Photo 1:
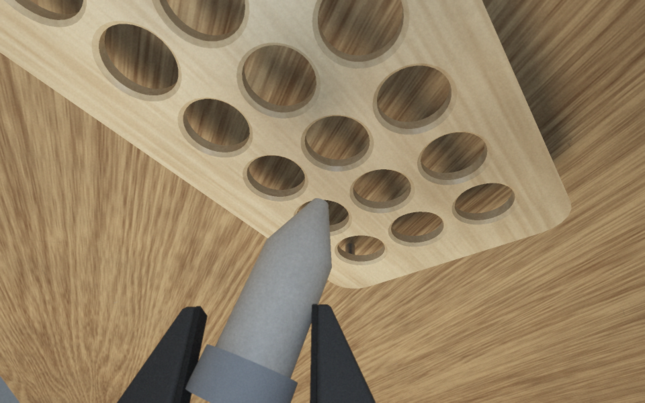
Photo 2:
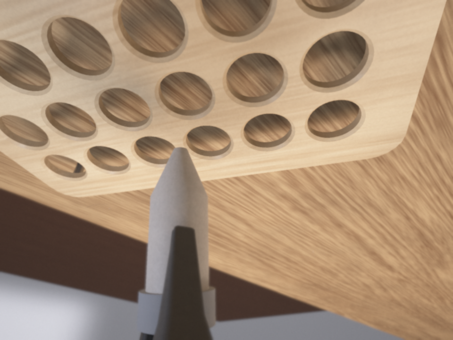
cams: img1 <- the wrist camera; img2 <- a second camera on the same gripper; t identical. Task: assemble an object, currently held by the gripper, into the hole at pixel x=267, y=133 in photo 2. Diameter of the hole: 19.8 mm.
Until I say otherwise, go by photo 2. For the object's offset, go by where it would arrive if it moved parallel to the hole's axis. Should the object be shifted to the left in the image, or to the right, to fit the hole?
It should be shifted to the right.

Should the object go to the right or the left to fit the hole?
It should go to the right.

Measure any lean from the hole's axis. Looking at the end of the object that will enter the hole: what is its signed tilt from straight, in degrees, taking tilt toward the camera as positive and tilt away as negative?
20°

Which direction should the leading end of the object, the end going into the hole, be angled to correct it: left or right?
right

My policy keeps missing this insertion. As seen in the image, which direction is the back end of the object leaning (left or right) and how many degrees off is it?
Right, 4 degrees

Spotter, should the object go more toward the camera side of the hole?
No

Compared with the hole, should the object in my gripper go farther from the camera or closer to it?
It should go farther from the camera.
